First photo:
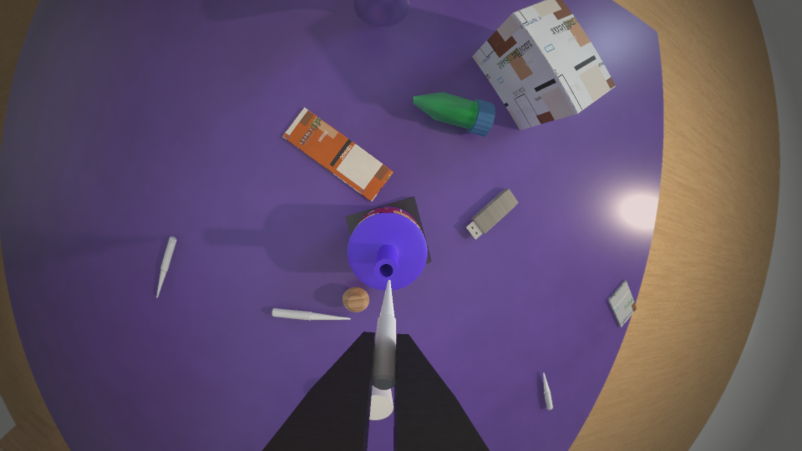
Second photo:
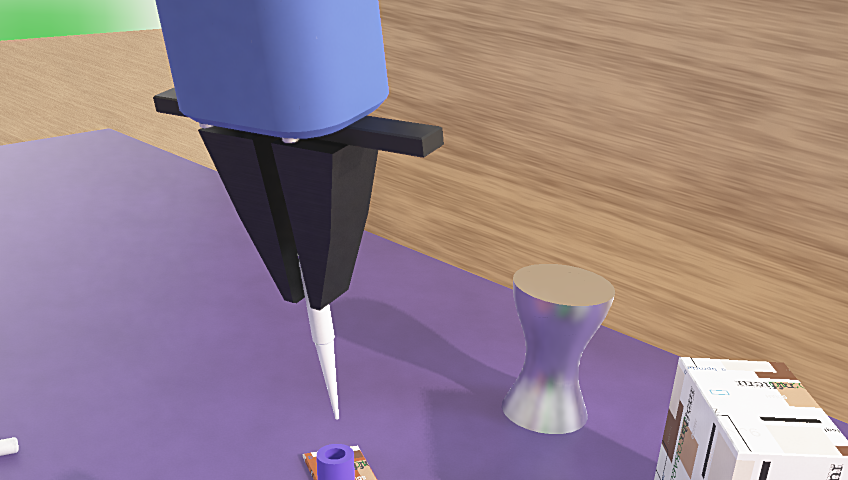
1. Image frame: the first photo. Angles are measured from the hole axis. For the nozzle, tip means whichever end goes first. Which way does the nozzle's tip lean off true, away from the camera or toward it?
Toward
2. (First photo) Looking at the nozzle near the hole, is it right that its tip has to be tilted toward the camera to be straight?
No
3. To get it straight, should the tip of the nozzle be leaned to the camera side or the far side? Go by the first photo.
Lean it 9.0° to the far side.
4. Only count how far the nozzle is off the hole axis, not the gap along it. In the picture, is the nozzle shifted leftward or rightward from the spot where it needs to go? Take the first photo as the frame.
It's shifted rightward.
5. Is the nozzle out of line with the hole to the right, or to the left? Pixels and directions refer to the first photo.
right
